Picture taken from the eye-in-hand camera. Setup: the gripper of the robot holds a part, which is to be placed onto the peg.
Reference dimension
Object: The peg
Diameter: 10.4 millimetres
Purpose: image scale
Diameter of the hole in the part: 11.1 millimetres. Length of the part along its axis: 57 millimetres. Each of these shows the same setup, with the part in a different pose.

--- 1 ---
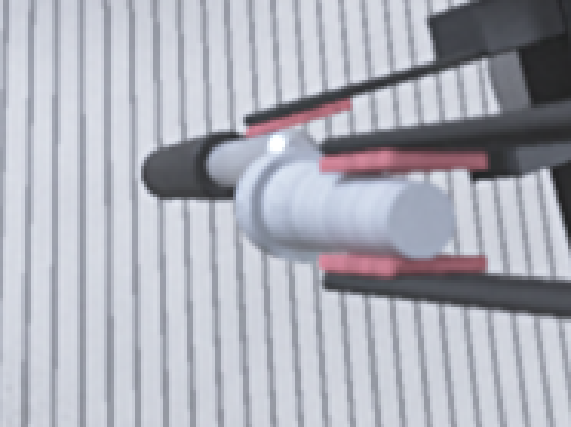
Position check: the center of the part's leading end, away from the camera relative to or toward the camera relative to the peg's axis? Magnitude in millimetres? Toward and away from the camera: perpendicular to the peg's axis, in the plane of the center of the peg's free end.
2.6 mm toward

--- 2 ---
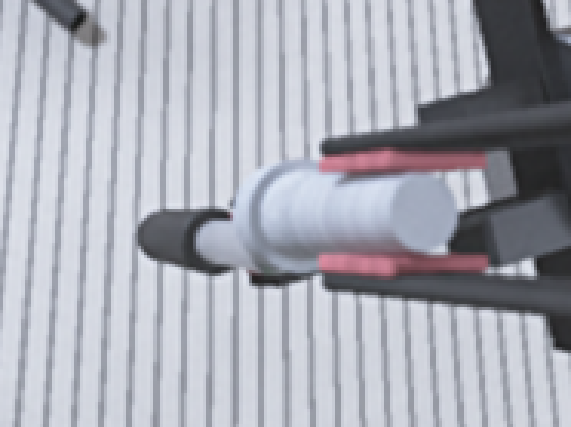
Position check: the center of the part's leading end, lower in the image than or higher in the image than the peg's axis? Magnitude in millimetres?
6.2 mm higher

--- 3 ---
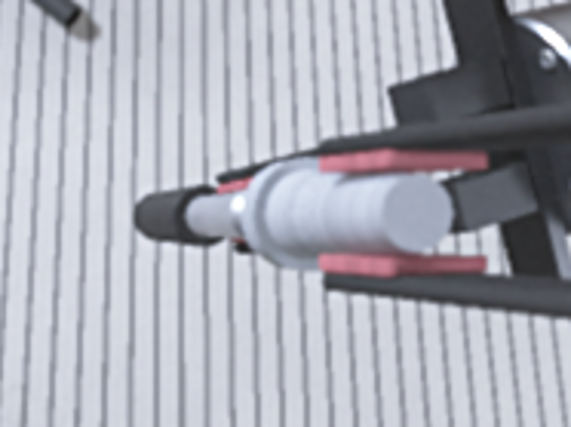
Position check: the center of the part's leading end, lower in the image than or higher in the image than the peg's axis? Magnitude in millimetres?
0.0 mm

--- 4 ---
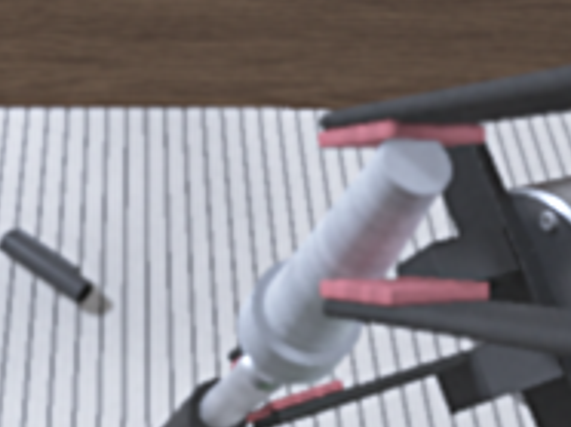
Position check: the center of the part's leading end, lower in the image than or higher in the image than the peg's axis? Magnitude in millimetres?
0.2 mm lower

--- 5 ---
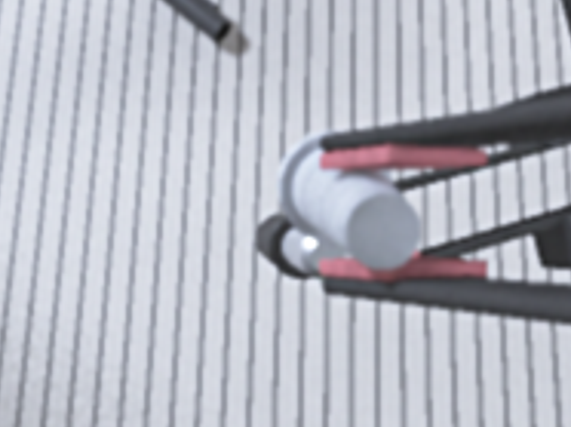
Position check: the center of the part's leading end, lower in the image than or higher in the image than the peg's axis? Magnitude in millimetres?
13.8 mm higher

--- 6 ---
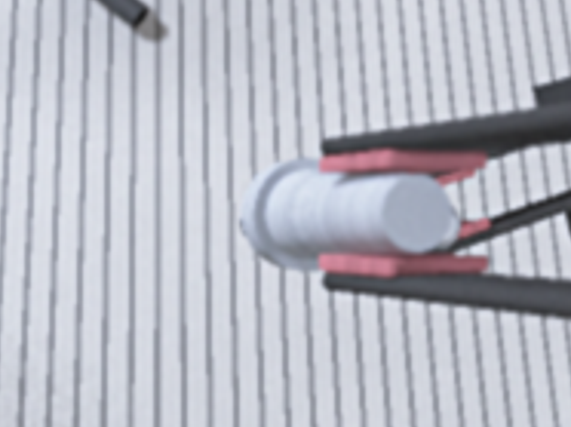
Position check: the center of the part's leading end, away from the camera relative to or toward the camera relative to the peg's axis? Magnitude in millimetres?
33.3 mm toward
